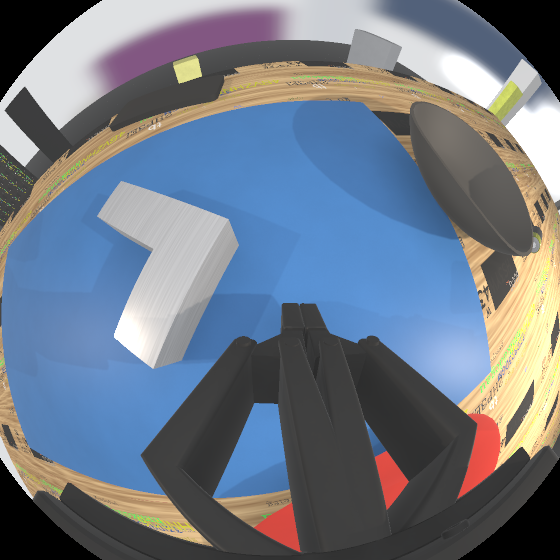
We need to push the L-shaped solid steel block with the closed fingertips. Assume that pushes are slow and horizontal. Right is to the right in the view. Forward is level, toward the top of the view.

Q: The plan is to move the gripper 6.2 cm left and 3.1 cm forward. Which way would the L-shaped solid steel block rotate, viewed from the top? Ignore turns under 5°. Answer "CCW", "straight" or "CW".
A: straight

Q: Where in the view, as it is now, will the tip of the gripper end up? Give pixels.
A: (184, 267)

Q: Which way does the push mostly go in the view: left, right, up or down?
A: left
